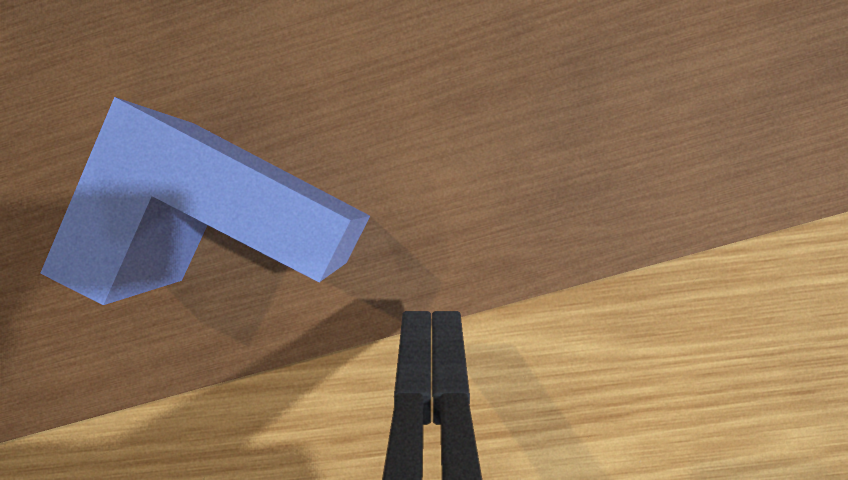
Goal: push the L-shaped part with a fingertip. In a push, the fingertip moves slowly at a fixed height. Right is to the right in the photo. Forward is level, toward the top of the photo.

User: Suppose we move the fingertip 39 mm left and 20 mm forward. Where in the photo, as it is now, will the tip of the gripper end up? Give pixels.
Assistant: (304, 258)

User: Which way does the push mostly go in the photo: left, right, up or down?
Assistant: left

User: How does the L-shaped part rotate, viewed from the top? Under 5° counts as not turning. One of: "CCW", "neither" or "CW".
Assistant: neither

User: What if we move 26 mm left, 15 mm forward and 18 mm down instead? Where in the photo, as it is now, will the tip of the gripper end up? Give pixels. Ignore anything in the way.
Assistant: (357, 267)

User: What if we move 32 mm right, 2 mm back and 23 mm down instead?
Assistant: (519, 310)
